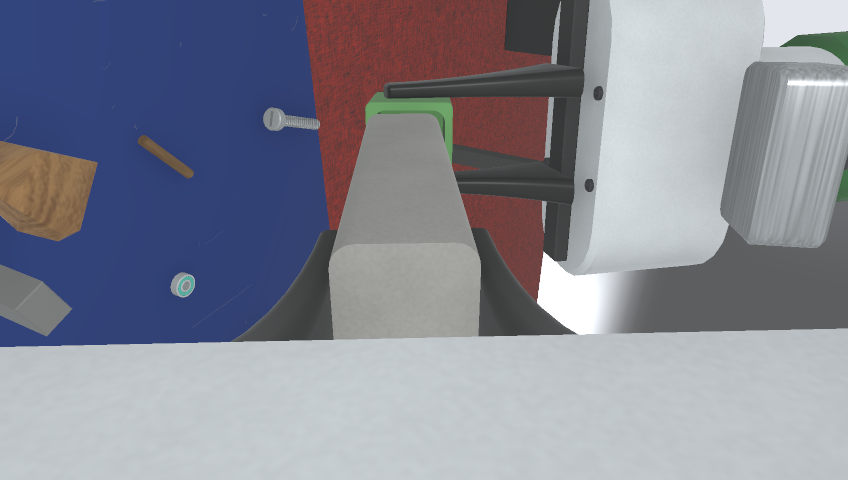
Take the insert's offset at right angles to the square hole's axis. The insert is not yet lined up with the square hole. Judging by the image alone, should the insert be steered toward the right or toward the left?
Toward the right
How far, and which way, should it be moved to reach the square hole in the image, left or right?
2 mm right
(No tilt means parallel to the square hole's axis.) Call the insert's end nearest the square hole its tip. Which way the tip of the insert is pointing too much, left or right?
It points too much to the left.
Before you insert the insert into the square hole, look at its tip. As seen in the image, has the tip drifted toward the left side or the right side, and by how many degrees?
The left side, 2 degrees
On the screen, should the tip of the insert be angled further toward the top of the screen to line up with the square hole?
No
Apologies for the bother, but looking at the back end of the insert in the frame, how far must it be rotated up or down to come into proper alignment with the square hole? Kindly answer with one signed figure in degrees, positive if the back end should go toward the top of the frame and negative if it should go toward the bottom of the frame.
+2°
